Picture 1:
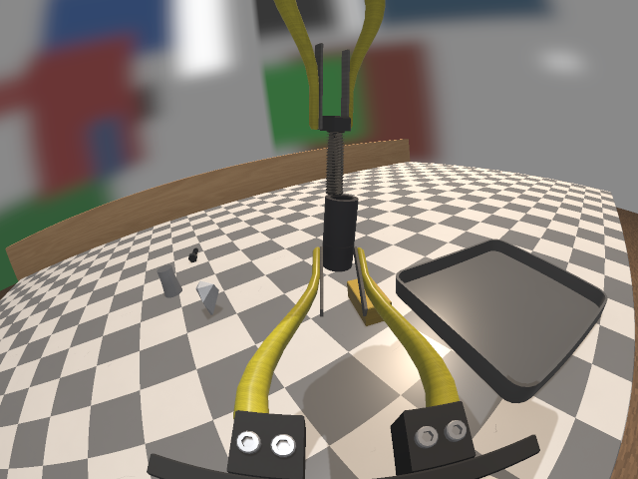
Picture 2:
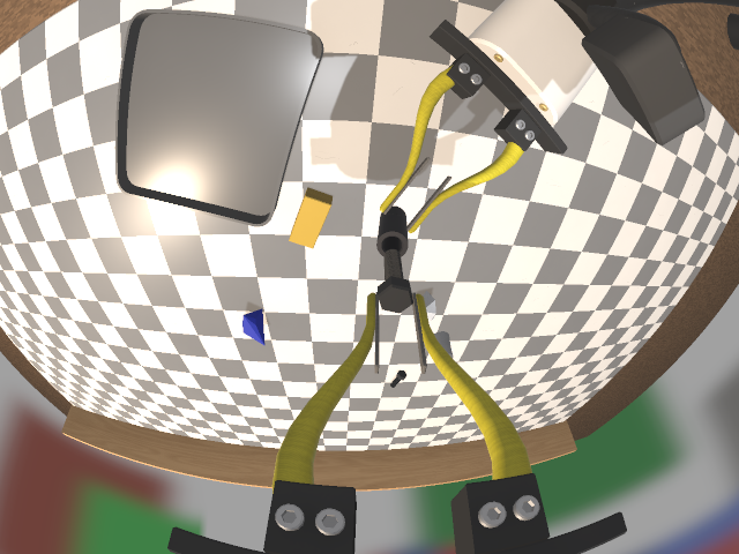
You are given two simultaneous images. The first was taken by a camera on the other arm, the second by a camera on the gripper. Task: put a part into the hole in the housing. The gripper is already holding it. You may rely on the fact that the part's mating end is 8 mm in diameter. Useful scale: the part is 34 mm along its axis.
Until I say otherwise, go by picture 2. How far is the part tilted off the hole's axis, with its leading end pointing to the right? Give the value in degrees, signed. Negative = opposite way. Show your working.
Leading end at [392, 255]
30 mm back along its center line: [395, 294]
If it were straight, that would be at [390, 295]
The difference has a component of 4.6 px to the right
At about 2.6 px/mm, that's 4.6 / 2.6 = 1.8 mm
Its back end leans asin(1.8 / 30) = 3° that way, so its leading end points to the left
Final answer: -3

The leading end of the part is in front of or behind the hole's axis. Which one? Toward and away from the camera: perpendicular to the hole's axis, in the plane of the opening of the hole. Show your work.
Picture 2: leading end at [392, 255], hole at [392, 245]
Picture 1: leading end at [334, 193], hole at [341, 197]
Let g be the gap along the axis, d the offset away from picture 2's camera, and s the offset to the right in picture 2
s ≈ 0.1 mm
In picture 2 it looks 4.7 mm out along the axis: 0.48 g + 0.88 d = 4.7
In picture 1 it looks 1.6 mm out along the axis: 0.98 g + 0.16 d - 0.15 s = 1.6
Solving: g = 0.9 mm, d = 4.9 mm
Final answer: behind

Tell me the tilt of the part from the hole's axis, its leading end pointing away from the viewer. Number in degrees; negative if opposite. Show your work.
If it were straight, the part would be seen about 30° from end-on
It's seen about 30° from end-on
Its back end leans 30 - 30 = 0°
Final answer: 0
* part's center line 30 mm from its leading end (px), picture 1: [335, 125]
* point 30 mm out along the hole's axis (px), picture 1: [346, 127]
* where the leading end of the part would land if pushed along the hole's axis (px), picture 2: [392, 254]
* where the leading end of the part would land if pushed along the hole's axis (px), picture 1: [334, 195]

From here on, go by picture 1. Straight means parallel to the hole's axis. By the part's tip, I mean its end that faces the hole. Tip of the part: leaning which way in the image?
Right
